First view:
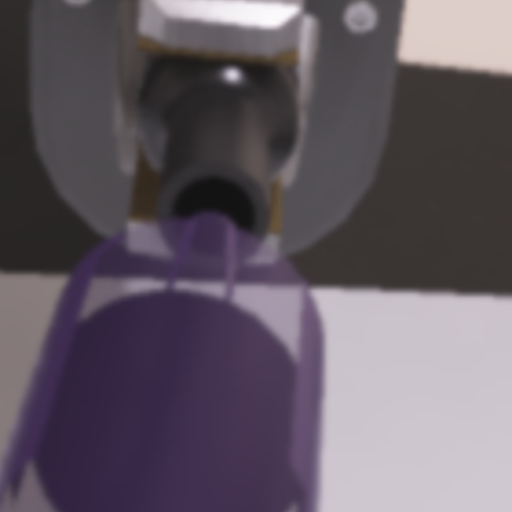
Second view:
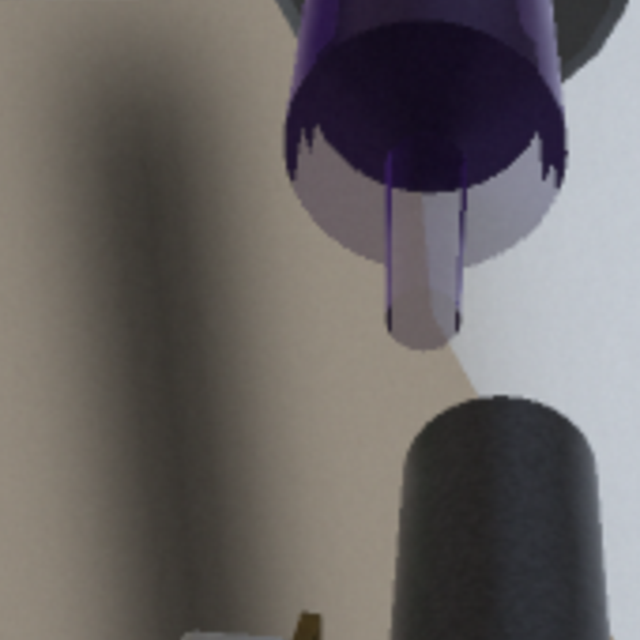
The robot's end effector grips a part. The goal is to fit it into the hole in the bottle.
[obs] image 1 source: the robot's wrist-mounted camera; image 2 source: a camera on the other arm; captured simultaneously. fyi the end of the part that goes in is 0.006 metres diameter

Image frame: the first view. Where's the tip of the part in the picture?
(209,238)
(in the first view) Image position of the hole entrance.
(213,216)
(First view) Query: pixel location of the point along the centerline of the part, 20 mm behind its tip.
(192,330)
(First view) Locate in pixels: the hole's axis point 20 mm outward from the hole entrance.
(208,302)
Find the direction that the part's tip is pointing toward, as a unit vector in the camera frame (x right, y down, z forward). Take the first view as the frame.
[0.03, -0.50, 0.86]
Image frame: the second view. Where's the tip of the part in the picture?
(423,320)
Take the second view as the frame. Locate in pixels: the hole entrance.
(500,478)
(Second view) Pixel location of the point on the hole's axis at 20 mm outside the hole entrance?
(500,308)
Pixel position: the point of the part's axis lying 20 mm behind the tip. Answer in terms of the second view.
(426,174)
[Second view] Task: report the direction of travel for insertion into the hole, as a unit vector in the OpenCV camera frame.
[0.10, 0.52, -0.85]
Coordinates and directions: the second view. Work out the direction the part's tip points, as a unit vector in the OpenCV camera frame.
[0.12, 0.56, -0.82]
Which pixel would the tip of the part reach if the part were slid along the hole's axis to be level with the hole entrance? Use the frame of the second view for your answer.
(412,471)
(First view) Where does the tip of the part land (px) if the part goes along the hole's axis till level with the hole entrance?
(213,167)
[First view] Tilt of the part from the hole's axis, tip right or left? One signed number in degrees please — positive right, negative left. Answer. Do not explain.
2.8
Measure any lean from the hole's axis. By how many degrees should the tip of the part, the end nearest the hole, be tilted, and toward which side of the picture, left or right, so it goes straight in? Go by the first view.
2.8° to the left
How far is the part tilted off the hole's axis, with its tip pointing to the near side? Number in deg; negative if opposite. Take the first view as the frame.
-1.4
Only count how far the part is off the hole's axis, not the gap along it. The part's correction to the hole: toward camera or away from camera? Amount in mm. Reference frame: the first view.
Away from camera, 5.0 mm.
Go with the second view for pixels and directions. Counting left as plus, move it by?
-5.0 mm
